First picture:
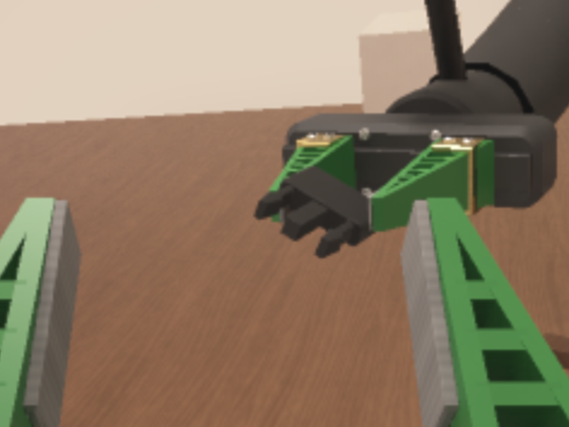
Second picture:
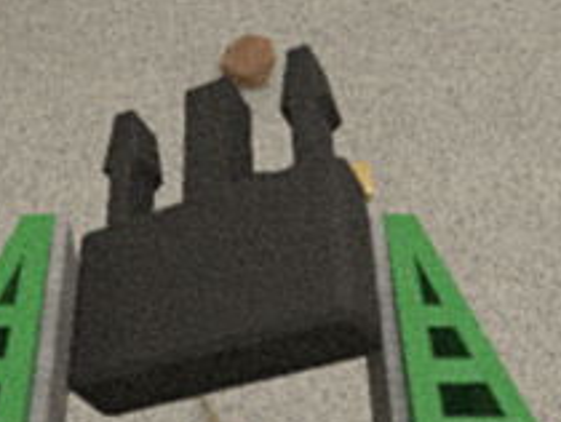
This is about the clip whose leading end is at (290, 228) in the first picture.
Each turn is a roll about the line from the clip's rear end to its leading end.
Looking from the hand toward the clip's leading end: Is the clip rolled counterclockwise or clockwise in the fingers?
counterclockwise

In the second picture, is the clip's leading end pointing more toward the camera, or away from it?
away

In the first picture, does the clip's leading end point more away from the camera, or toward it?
toward

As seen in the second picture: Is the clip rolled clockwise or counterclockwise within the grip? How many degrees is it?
counterclockwise, 27 deg
